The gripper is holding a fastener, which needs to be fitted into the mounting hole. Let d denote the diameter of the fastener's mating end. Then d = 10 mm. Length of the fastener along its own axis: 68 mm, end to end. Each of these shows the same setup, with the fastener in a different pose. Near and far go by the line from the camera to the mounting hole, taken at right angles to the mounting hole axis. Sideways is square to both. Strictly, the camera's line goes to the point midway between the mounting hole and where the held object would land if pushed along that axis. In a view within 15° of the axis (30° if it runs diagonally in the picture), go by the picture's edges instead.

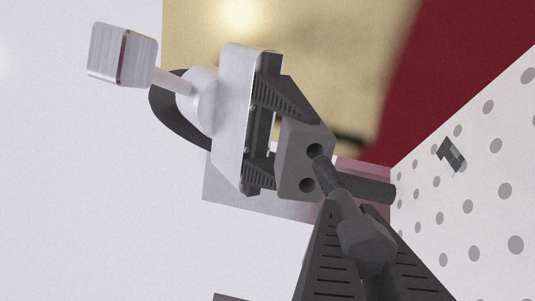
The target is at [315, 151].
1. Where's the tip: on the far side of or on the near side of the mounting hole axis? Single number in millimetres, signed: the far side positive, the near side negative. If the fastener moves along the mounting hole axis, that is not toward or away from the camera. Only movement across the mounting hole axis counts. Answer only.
0.1
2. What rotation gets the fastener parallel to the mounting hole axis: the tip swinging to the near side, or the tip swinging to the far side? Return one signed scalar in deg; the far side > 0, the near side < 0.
0
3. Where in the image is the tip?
[321, 163]

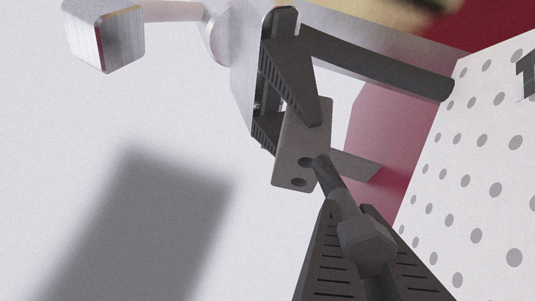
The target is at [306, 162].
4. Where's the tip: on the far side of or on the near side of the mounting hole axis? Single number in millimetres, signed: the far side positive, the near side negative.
-7.4
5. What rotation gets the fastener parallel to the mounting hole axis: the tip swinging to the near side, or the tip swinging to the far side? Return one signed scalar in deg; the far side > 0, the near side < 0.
-32
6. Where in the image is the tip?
[321, 163]

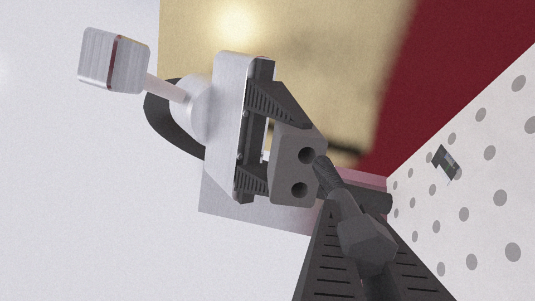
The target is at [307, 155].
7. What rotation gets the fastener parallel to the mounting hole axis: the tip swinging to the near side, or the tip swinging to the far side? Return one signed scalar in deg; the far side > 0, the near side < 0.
2
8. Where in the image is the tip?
[321, 163]

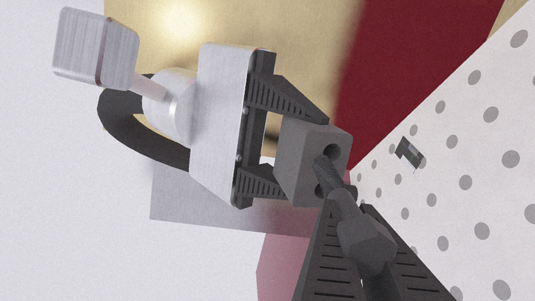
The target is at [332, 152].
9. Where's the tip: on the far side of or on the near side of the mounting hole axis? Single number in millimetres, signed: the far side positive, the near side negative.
-3.3
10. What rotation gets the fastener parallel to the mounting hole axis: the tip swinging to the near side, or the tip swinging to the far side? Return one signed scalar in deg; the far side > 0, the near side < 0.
-7
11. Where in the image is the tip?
[321, 163]

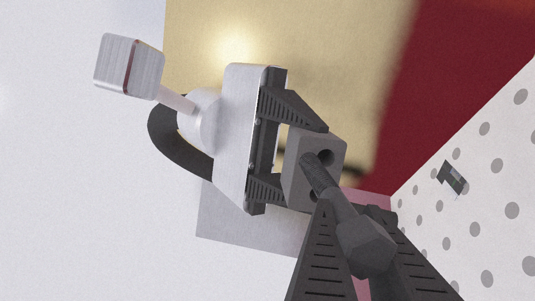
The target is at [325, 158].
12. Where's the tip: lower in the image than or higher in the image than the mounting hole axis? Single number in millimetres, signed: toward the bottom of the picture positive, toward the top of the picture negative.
-2.3
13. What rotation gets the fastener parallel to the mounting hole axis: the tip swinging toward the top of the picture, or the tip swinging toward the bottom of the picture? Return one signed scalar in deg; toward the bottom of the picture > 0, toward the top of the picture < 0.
9
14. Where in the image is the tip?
[307, 160]
